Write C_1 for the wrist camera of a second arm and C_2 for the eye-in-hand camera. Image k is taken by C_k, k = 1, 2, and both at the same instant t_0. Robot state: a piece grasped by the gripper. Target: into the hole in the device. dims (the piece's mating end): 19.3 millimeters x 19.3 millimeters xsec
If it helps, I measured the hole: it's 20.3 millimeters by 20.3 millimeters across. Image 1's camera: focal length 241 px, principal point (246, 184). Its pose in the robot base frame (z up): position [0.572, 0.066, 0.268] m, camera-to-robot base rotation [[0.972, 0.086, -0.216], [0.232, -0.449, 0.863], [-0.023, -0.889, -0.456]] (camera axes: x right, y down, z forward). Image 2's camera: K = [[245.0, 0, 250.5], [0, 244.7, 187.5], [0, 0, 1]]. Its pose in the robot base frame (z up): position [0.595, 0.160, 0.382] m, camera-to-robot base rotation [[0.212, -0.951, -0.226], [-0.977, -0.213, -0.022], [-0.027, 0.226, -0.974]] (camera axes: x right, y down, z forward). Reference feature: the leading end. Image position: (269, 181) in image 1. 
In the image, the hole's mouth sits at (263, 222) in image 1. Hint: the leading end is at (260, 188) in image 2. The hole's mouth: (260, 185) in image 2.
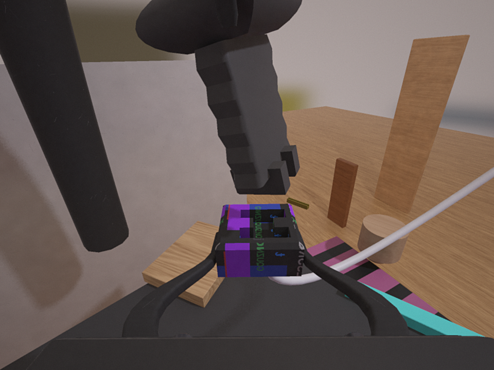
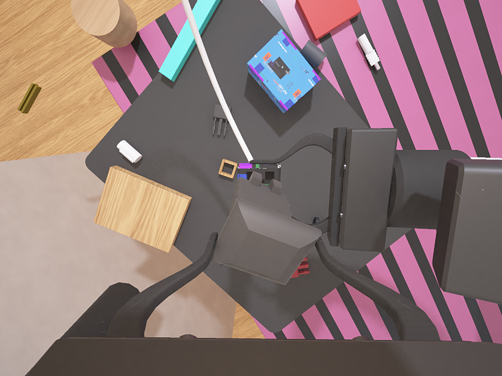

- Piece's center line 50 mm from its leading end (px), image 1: (233, 36)
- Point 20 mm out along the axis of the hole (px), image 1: (264, 180)
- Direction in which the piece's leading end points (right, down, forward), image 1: [0.26, 0.86, 0.45]
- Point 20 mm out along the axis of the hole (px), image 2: (260, 191)
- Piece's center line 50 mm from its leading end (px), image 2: (263, 235)
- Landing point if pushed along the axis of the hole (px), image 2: (260, 182)
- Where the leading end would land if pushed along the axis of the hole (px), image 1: (268, 222)
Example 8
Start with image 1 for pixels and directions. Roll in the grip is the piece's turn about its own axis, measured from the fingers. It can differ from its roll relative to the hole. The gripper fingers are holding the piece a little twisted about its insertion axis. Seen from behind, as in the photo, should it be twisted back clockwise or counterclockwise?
Counterclockwise
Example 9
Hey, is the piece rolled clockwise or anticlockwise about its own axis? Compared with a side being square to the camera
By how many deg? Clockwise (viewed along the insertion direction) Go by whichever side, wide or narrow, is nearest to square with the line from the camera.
Clockwise, 27°
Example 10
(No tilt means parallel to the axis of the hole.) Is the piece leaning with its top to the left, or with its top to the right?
Top to the left
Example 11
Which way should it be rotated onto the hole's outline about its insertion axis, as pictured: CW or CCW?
CCW
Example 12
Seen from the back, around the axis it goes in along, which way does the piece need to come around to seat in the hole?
Counterclockwise
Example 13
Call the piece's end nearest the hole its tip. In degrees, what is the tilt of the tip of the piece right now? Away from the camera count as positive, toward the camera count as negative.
+2°
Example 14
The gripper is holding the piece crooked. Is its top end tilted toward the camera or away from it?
toward
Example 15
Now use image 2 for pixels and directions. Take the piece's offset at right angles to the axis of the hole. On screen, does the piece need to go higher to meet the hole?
No
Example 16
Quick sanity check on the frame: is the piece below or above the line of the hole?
Above
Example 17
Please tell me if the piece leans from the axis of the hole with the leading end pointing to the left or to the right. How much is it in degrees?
Left, 1°
